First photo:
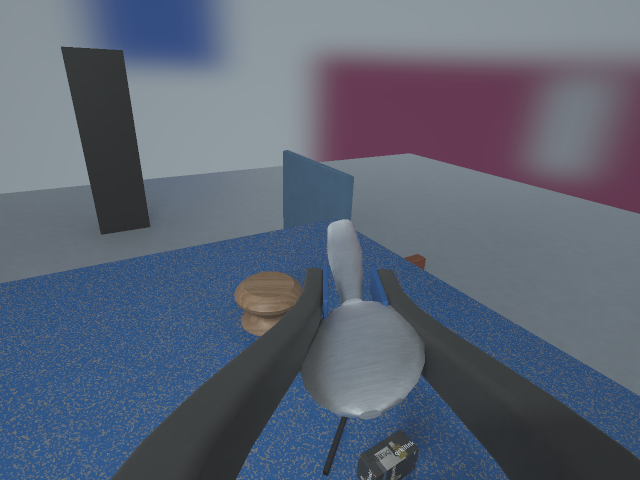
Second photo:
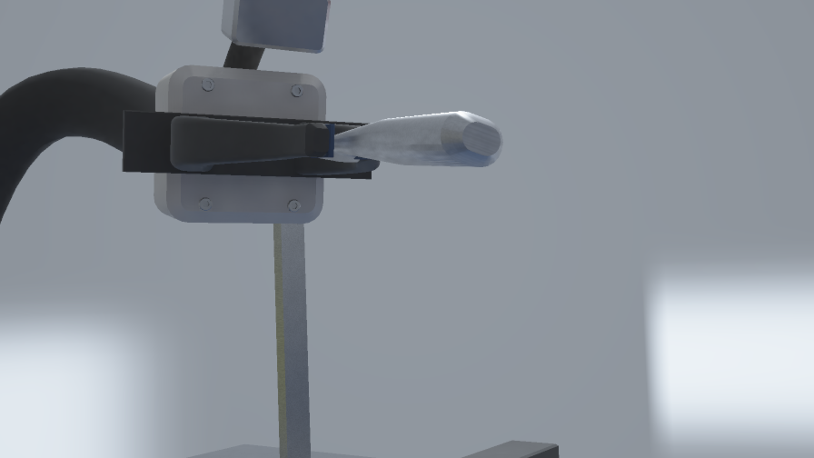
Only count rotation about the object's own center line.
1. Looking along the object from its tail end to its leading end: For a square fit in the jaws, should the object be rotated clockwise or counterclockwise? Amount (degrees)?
15° clockwise
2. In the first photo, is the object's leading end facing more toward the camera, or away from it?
away
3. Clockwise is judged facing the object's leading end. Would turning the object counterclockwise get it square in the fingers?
yes
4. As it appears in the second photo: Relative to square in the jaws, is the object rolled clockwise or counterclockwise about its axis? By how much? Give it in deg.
15° clockwise
